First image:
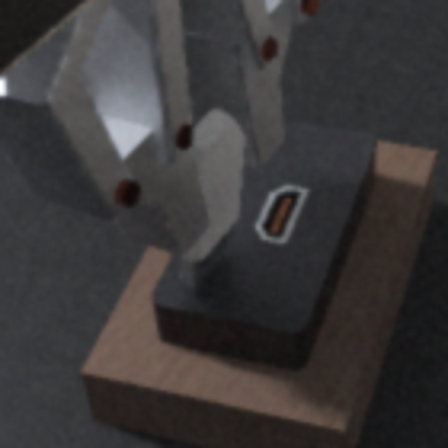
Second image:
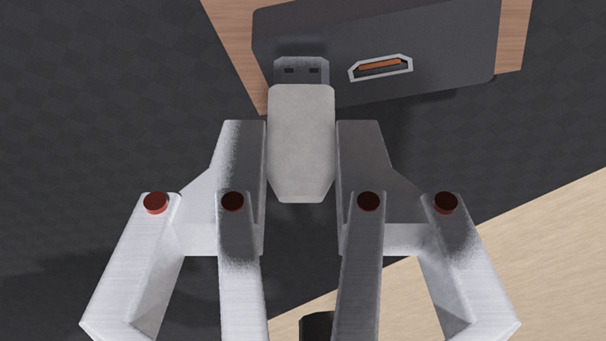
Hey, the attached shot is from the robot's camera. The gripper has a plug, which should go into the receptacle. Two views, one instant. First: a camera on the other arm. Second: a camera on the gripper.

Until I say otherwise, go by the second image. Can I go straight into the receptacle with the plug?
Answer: No. Swing the plug's back end 3° to the right and 9° toward the viewer, pivoting on its tip. Twist it 14° anticlockwise, as seen from its back end. Move the plug 20.1 mm to the right and 7.7 mm away from the viewer. Then guide it straight in.
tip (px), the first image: x=203, y=260
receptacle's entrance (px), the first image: x=280, y=213
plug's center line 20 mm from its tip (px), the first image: x=206, y=193
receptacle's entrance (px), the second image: x=379, y=67
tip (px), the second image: x=301, y=61
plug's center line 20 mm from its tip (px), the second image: x=301, y=131
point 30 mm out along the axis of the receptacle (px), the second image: x=393, y=162
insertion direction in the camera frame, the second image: [-0.02, -0.85, 0.53]
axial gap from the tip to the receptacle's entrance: 2.3 mm
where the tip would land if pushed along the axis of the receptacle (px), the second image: x=301, y=54
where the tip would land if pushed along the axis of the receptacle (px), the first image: x=204, y=268
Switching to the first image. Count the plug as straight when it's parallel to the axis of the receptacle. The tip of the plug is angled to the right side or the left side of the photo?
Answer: It is angled to the left side.
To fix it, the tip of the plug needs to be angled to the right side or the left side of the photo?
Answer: It needs to be angled to the right side.
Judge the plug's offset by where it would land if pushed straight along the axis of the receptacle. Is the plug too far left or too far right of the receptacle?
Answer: left
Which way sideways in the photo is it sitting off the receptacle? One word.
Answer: left
